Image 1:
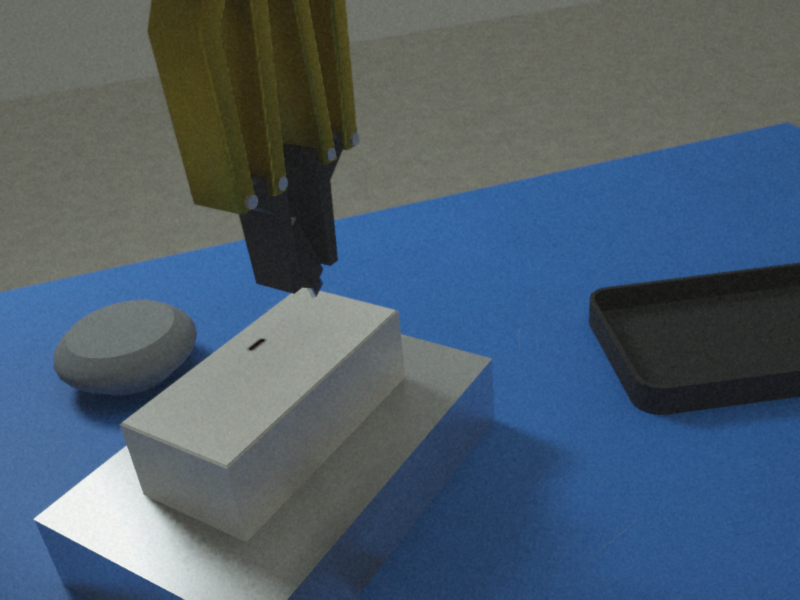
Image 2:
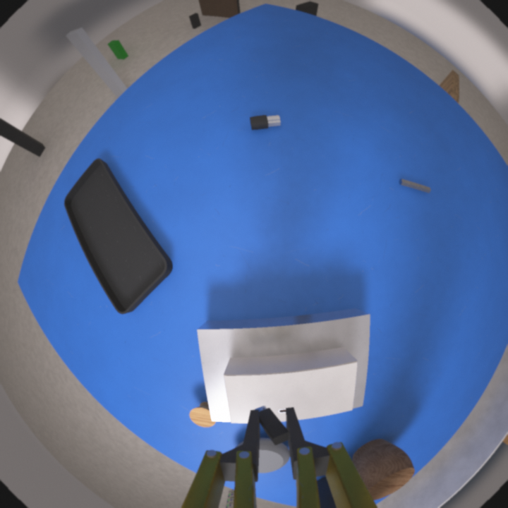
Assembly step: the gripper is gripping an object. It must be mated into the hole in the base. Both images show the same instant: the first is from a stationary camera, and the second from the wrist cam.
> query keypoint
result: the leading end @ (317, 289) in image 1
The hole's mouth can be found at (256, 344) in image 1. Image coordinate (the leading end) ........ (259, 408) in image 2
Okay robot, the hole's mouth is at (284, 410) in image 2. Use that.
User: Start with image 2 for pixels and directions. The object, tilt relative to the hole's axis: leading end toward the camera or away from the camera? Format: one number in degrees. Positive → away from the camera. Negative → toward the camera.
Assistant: 0.0
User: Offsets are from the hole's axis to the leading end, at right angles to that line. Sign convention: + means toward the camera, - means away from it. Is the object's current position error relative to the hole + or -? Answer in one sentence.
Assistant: The error is +.
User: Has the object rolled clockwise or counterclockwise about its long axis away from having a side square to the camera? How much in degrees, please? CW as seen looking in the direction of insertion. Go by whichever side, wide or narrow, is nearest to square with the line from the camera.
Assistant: Hard to tell from this view: somewhere between 35.0° clockwise and 3.0° clockwise. I'd look again from closer, or from another side.
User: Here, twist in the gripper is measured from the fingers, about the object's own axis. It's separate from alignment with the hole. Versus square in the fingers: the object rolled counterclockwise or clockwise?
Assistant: counterclockwise
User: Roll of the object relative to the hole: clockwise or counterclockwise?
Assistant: counterclockwise
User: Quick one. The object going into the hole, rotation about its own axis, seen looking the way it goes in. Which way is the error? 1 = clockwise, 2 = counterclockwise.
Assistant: 2
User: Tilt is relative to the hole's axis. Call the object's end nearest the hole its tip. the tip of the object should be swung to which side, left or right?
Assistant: right
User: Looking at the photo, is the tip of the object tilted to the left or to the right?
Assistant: To the left.
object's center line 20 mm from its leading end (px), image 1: (298, 255)
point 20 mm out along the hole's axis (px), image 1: (247, 301)
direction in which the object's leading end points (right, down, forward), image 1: [0.27, 0.61, 0.74]
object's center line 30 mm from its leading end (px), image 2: (278, 433)
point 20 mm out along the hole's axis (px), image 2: (286, 426)
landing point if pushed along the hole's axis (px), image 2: (260, 393)
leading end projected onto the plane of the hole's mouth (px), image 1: (324, 332)
